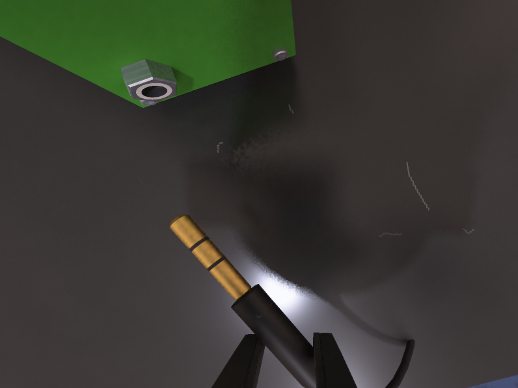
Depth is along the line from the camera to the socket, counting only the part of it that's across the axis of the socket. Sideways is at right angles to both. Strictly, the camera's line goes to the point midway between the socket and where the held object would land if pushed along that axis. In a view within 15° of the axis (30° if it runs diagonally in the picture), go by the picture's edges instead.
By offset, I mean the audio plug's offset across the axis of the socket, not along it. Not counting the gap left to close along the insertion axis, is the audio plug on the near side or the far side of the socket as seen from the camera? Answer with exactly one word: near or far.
near

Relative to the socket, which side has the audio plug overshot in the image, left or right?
Left

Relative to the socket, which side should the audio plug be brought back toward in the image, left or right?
Right

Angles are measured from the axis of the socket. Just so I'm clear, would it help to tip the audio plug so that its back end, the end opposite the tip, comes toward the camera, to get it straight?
No

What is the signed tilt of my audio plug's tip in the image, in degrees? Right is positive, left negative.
-17°

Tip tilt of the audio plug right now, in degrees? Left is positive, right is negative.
+17°

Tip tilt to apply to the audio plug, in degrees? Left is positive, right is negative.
-17°
